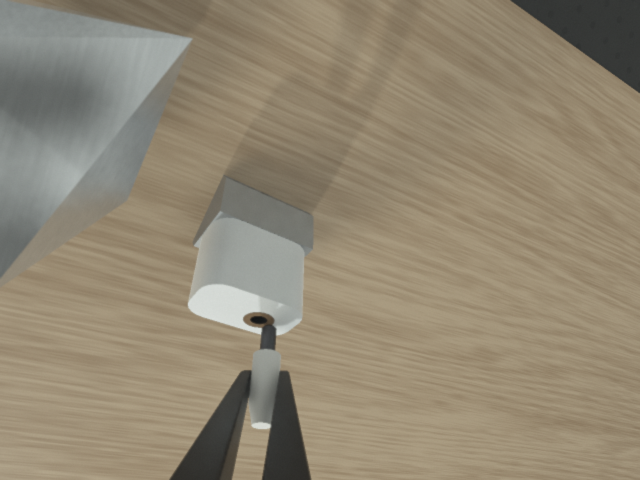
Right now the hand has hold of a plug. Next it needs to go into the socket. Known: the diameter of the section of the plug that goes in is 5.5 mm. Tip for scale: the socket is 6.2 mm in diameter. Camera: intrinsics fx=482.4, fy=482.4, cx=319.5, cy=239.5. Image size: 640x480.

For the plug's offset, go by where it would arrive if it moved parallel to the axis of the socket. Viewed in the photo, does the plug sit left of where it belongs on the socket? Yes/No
No
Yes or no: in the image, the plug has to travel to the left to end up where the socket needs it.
Yes
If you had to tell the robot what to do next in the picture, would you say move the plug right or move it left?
I'd say move it left.
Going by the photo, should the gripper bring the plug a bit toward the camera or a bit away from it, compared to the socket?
A bit toward the camera, 2.8 mm.
